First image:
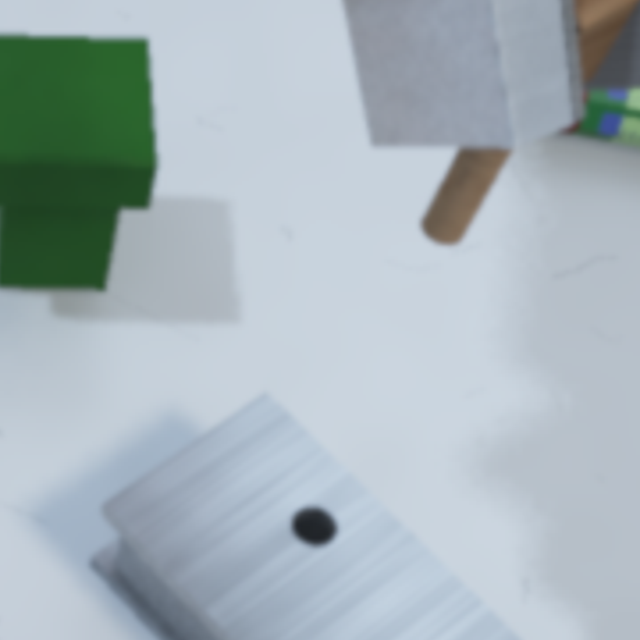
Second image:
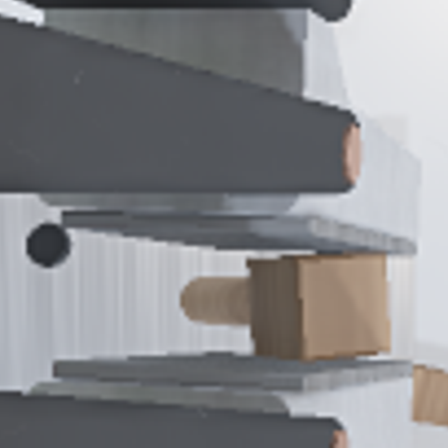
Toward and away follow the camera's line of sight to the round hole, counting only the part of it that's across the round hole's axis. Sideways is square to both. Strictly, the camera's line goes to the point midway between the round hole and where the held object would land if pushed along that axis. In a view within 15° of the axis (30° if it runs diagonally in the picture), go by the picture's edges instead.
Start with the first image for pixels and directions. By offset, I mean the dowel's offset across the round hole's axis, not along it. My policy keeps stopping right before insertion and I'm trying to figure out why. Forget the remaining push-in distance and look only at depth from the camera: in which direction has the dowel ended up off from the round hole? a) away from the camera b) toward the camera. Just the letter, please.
a
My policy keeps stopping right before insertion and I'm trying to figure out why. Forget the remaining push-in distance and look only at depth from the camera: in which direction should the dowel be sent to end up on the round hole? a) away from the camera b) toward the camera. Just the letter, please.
b
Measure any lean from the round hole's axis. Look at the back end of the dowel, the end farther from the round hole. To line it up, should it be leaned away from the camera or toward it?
Toward it
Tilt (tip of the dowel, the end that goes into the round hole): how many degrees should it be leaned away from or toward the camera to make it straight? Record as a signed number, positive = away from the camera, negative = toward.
5.9°
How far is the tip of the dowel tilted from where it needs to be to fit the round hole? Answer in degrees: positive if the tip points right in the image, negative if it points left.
-4.2°
